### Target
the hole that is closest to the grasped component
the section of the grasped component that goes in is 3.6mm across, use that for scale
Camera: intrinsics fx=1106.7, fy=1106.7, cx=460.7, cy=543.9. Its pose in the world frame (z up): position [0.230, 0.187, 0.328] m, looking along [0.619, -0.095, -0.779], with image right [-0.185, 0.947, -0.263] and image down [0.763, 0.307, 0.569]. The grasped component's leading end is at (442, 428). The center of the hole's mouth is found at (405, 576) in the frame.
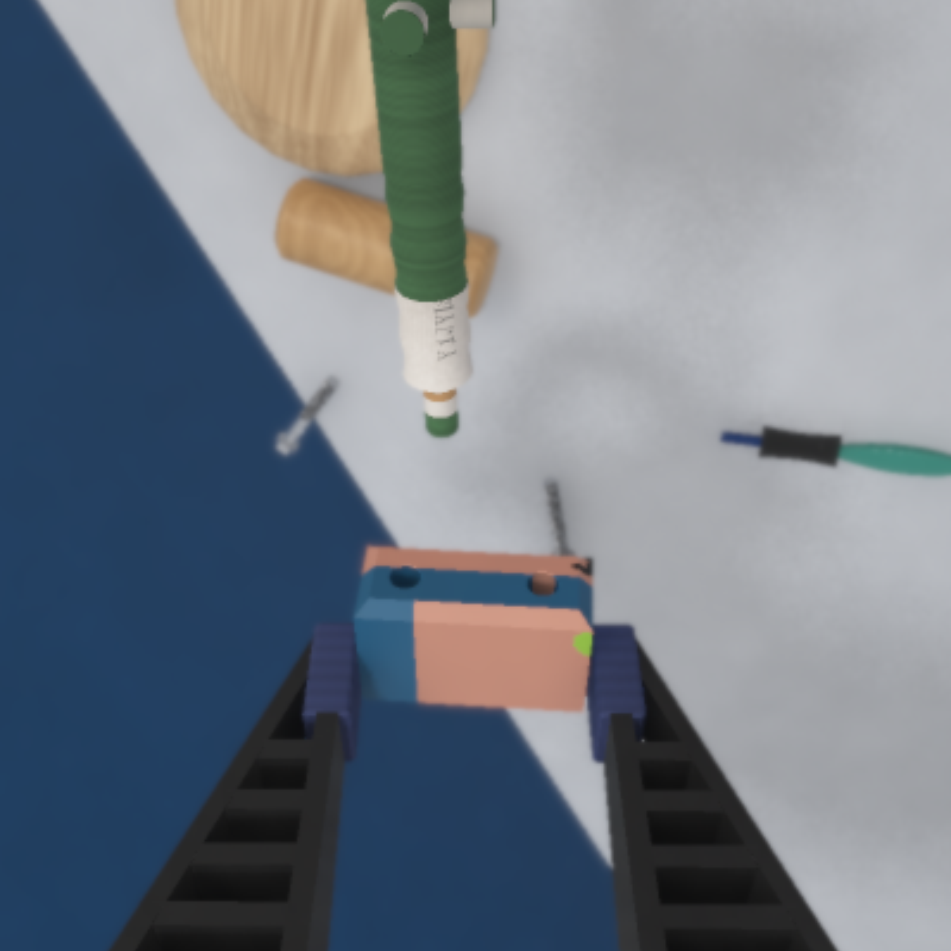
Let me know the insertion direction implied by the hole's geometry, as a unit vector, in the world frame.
[0.98, 0.16, -0.15]

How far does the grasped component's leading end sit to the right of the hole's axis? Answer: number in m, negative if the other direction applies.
+0.005

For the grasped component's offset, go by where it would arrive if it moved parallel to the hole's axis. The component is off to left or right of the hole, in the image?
Right

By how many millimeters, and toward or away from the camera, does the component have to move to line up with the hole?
2 mm away from the camera.

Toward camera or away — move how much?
2 mm away from the camera.

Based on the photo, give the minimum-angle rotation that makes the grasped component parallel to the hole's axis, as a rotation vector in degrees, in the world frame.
[0, 0, -2]

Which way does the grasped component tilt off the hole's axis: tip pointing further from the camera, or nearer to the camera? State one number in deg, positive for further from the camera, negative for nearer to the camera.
0

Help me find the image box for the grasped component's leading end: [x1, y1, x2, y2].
[426, 417, 459, 438]

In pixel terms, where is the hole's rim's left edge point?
(389, 577)

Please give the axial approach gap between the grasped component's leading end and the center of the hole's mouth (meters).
0.025

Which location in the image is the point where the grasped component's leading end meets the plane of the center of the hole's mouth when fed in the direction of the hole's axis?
(446, 584)

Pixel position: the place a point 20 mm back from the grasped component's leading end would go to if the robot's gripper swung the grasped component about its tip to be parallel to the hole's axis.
(438, 265)
